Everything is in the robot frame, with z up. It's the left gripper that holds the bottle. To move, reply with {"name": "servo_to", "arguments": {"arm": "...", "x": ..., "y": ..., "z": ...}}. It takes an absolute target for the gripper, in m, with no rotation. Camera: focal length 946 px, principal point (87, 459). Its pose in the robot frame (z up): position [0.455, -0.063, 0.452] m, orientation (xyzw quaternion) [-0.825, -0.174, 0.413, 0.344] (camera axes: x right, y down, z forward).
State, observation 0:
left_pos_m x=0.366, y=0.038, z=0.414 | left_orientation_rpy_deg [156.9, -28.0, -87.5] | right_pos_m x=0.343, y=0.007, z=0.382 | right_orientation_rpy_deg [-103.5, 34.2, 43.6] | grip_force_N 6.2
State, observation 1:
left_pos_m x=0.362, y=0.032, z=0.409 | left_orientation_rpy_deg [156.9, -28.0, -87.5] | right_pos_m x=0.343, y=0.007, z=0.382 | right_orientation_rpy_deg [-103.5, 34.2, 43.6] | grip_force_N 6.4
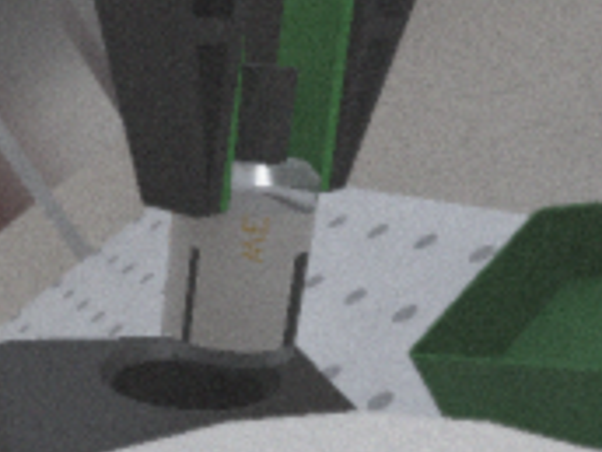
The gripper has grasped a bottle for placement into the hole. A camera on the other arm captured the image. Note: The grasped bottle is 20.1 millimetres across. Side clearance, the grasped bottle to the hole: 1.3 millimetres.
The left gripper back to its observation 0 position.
{"name": "servo_to", "arguments": {"arm": "left", "x": 0.366, "y": 0.038, "z": 0.414}}

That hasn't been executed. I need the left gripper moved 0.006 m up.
{"name": "servo_to", "arguments": {"arm": "left", "x": 0.362, "y": 0.032, "z": 0.415}}
